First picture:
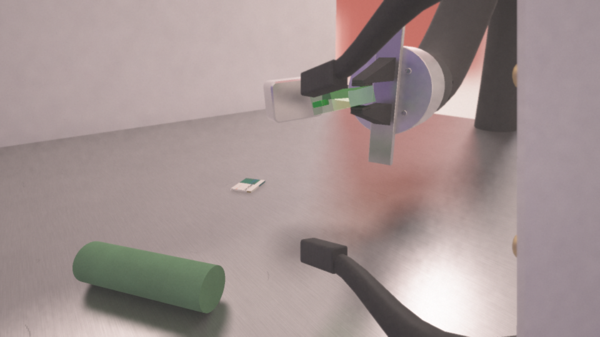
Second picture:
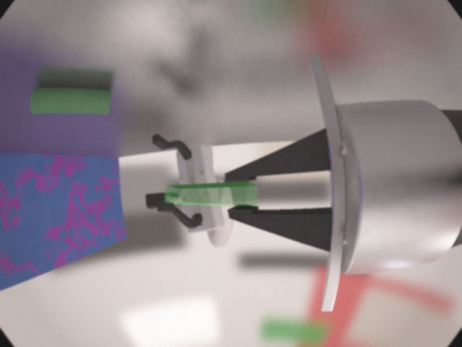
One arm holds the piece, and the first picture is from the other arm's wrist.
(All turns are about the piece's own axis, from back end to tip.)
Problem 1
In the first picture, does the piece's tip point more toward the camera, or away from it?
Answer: toward
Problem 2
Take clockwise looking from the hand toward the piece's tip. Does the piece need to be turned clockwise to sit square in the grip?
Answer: no
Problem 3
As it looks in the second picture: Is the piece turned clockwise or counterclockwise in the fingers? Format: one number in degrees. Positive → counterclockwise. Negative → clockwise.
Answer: -16
